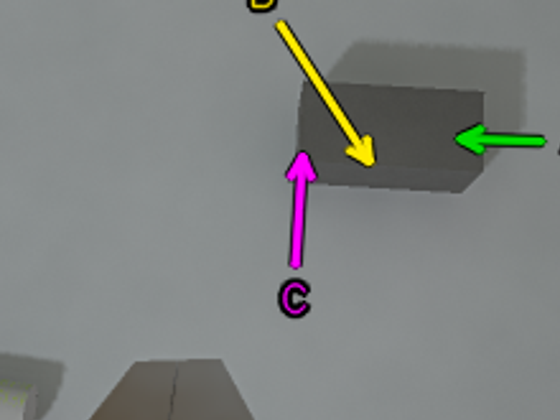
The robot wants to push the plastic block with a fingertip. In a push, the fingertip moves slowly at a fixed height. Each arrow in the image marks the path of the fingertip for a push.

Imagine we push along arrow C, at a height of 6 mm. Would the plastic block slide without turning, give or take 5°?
No.
